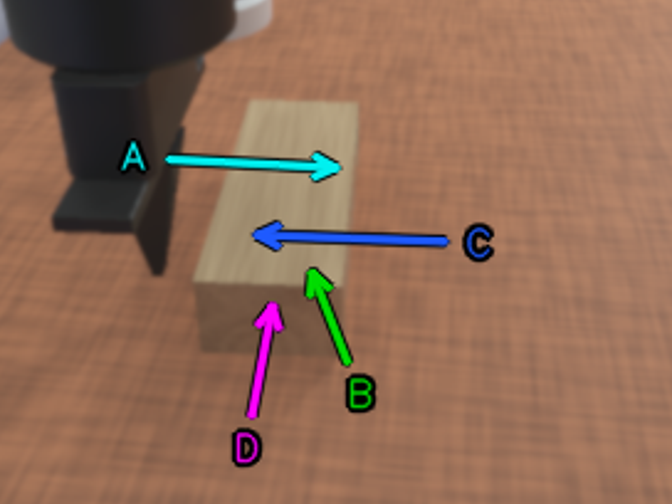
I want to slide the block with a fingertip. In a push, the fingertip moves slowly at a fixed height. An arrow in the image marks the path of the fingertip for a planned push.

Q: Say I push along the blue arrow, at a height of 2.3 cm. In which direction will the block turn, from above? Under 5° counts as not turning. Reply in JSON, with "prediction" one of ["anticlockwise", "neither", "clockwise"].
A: {"prediction": "clockwise"}
